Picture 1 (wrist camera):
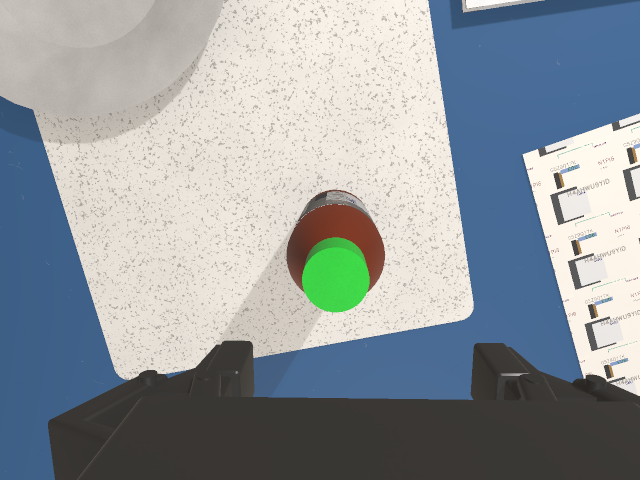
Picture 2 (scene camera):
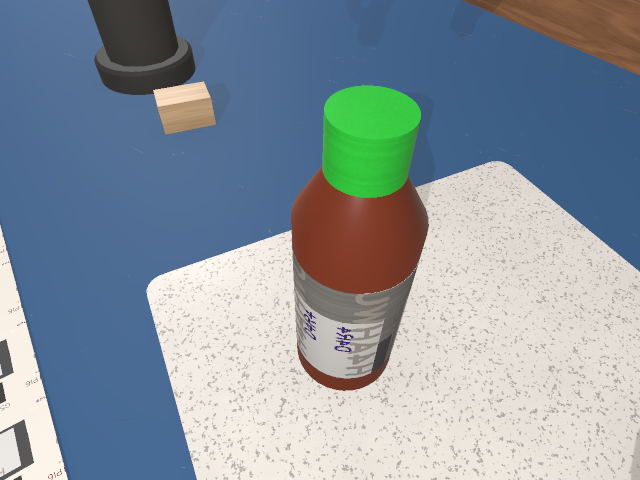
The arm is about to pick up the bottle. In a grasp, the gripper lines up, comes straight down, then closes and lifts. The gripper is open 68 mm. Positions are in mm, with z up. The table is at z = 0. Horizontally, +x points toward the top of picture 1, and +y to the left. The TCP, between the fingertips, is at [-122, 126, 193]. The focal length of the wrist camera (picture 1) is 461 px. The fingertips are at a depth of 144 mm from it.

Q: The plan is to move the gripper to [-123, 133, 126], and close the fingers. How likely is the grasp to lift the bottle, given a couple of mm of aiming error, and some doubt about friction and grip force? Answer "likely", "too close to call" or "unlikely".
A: too close to call
